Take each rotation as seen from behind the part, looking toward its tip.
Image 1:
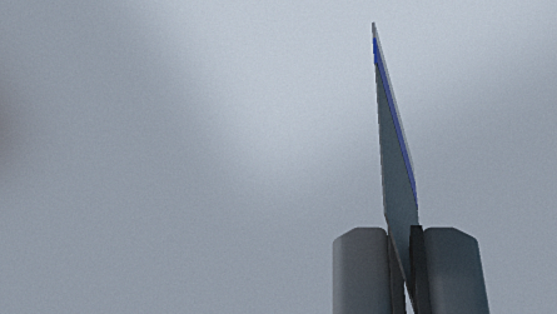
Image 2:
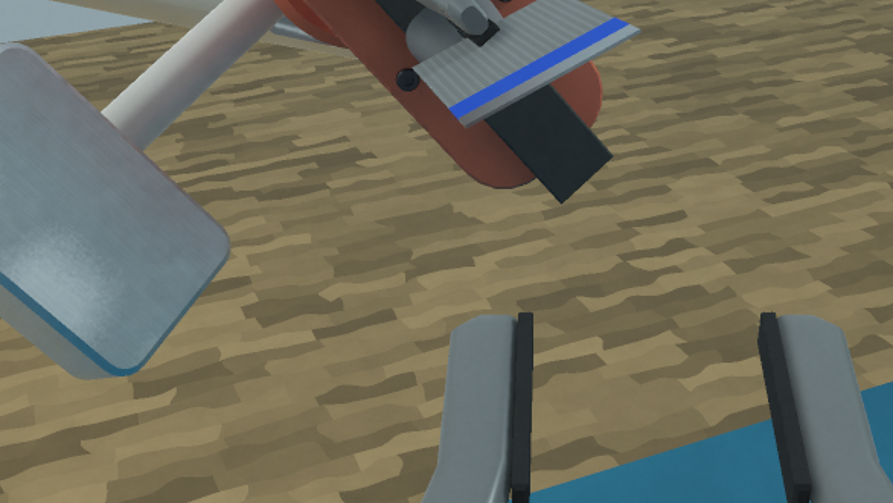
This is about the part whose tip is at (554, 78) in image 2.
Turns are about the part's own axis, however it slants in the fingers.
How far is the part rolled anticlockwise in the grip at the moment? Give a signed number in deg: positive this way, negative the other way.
14
